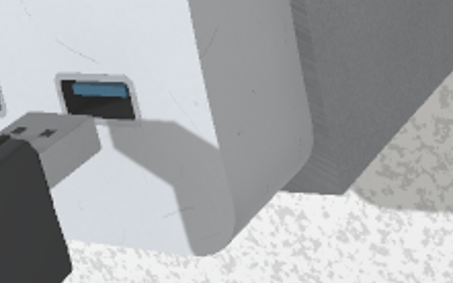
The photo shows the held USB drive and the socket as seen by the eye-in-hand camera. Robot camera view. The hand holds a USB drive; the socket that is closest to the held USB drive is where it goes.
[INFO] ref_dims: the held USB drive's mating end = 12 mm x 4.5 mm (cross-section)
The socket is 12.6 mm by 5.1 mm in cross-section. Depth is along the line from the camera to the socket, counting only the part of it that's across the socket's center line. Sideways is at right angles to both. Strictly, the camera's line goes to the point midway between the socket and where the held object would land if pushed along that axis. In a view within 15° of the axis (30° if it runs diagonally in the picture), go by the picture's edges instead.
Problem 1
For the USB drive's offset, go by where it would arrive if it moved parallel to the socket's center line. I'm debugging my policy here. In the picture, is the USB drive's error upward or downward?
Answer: Downward
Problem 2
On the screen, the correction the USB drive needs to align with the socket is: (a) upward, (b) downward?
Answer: (a) upward
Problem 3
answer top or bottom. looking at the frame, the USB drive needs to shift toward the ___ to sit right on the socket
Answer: top
